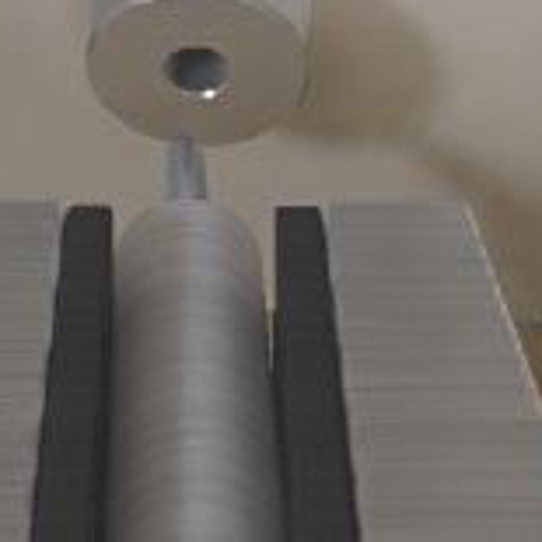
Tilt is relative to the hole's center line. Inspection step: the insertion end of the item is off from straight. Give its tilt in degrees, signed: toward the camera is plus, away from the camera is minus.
-20°
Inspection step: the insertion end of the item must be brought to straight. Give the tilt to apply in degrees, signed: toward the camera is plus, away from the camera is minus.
20°
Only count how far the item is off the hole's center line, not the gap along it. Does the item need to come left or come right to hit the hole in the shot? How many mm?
Right, 0.6 mm
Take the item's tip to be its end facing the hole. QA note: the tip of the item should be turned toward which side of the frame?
Right
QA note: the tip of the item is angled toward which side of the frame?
Left
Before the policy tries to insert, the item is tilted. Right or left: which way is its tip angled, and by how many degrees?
Left, 3 degrees
